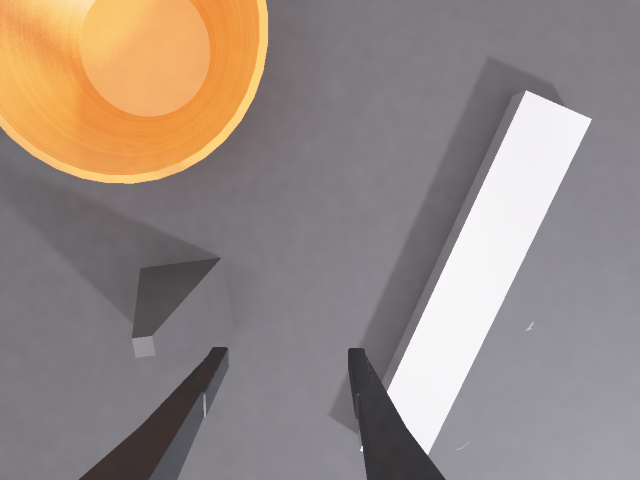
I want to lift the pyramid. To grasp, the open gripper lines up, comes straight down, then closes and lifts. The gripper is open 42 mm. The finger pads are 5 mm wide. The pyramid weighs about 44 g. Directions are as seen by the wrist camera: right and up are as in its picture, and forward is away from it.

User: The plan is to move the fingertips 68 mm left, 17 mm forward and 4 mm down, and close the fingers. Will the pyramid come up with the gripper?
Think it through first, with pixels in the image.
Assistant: Open fingertips: [63, 355] and [170, 355]
Their height above the table: 67 mm
Way in: clear.
Between the pads: nothing. They close 6 mm short of it.
Answer: No.
